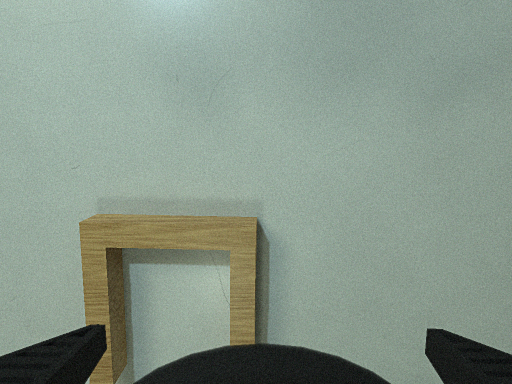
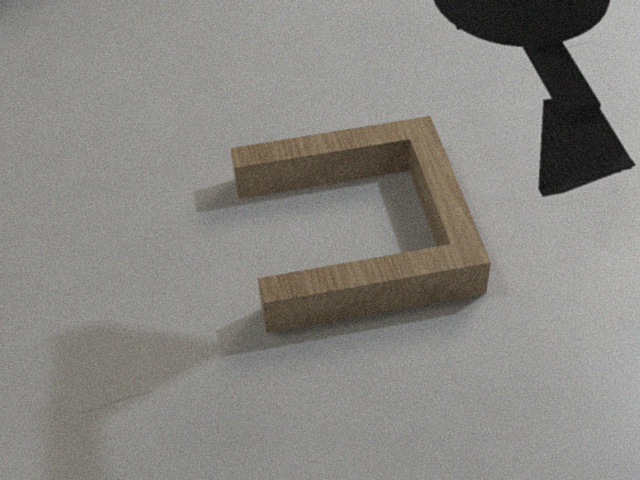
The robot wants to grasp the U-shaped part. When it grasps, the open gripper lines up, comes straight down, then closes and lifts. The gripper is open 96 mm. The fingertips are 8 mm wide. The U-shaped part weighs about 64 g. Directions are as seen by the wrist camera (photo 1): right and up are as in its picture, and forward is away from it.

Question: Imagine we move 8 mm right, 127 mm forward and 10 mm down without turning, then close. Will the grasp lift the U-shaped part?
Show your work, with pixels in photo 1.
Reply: Open fingertips: (200, 272) and (345, 274)
Their height above the table: 5 mm
Way in: clear.
The fingers overlap it by 18 mm from their tips.
Width at the pads: 15 mm
Once gripped, the pads press on it head-on.
Weight: about 64 g
Center of mass: (173, 283), 45 mm horizontally from the middle of where it's gripped
The pads can hold that.
Answer: Yes

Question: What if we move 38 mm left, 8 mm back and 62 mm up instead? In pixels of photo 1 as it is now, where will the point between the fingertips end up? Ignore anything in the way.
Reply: (128, 129)

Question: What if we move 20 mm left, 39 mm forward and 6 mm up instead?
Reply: (212, 285)
